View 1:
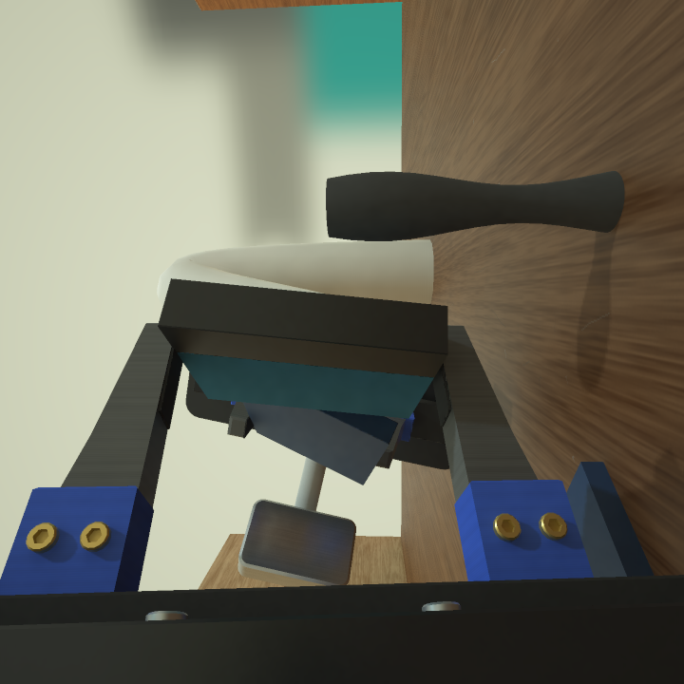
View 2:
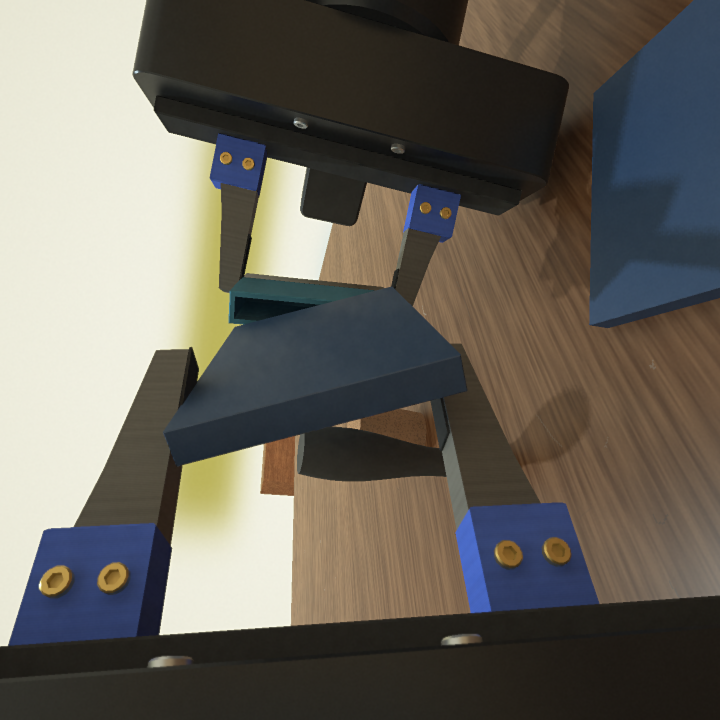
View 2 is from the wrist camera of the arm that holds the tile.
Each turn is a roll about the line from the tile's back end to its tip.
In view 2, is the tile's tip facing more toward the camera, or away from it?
away

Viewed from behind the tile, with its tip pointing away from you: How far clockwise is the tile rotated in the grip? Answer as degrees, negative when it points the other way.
-14

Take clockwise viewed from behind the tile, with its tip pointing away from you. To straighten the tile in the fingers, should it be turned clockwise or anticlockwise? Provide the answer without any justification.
clockwise

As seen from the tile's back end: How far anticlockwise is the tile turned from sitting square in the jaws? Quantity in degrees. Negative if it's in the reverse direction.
14

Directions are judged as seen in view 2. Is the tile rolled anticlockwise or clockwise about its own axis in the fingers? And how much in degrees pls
anticlockwise, 14°
